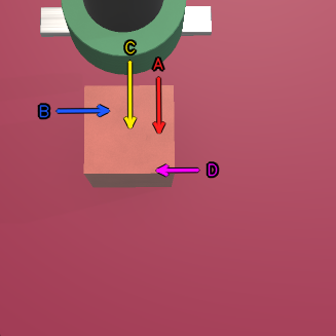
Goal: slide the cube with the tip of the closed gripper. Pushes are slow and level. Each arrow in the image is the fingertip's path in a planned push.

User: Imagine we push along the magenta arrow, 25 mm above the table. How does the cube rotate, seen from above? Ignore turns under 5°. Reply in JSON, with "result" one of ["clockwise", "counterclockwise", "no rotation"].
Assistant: {"result": "clockwise"}
